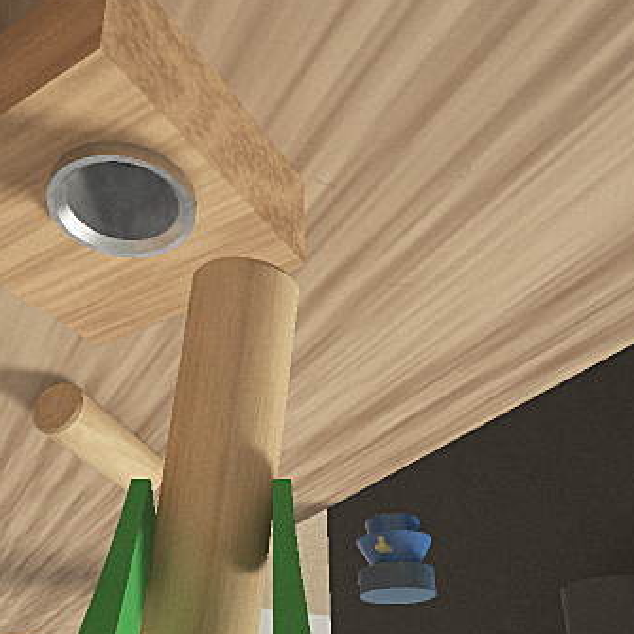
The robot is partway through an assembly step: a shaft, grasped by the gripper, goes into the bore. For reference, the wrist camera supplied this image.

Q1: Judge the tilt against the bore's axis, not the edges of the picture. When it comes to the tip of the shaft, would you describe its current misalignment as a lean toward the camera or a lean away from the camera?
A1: Toward
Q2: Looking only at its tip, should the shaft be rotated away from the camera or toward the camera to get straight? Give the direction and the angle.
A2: Away from the camera, 13°
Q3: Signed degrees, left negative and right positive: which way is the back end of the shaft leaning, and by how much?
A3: -5°
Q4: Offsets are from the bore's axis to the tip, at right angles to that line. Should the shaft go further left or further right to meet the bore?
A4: left
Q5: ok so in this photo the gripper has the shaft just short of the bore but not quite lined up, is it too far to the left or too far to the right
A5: too far to the right
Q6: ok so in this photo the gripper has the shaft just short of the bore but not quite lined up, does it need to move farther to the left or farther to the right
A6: farther to the left
